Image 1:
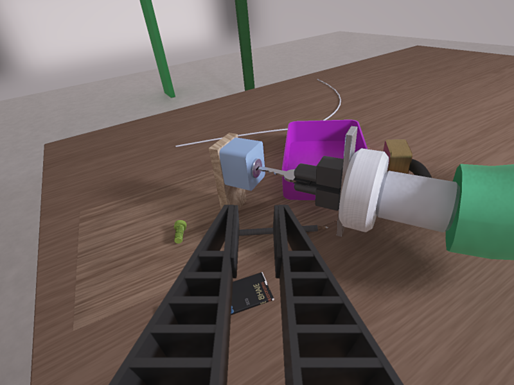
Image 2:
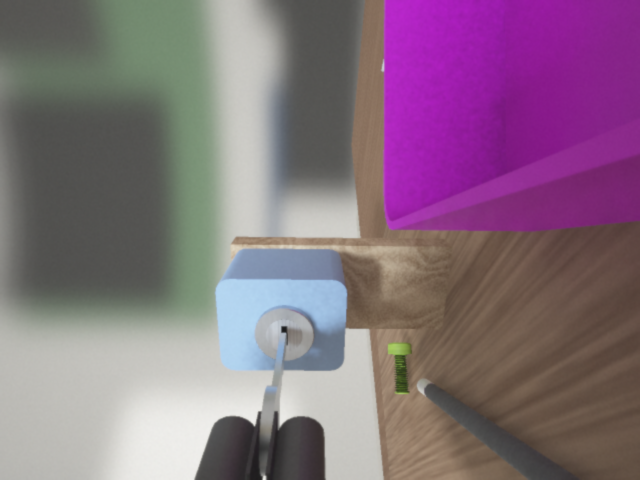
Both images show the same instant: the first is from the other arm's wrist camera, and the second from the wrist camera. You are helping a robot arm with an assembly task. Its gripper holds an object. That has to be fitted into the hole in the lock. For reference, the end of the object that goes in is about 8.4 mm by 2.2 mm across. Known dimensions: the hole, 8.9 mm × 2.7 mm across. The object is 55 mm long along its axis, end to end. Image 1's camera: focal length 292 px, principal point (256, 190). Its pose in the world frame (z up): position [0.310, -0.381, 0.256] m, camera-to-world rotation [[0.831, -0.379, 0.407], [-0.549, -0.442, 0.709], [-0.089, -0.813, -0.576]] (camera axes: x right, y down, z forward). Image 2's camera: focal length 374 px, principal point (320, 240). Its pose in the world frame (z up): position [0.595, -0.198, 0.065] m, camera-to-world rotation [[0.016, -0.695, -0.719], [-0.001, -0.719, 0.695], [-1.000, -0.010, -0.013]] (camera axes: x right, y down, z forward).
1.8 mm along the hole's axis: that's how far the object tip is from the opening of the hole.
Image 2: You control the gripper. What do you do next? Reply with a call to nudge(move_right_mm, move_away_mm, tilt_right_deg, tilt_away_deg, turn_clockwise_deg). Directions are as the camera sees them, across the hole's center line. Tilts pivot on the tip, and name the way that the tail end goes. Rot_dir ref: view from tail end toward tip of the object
nudge(0.0, 0.0, 0, 0, 0)
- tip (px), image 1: (258, 168)
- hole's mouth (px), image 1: (257, 168)
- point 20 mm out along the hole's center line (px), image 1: (272, 171)
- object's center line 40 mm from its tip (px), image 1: (290, 175)
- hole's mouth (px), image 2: (284, 335)
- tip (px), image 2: (283, 338)
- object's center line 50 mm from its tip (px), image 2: (268, 445)
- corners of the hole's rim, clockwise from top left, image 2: (280, 325), (287, 325), (287, 345), (281, 345)
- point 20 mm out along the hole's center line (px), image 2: (279, 368)
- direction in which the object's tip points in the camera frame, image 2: [-0.01, -0.31, 0.95]
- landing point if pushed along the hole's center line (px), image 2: (284, 335)
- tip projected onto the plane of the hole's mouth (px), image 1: (257, 168)
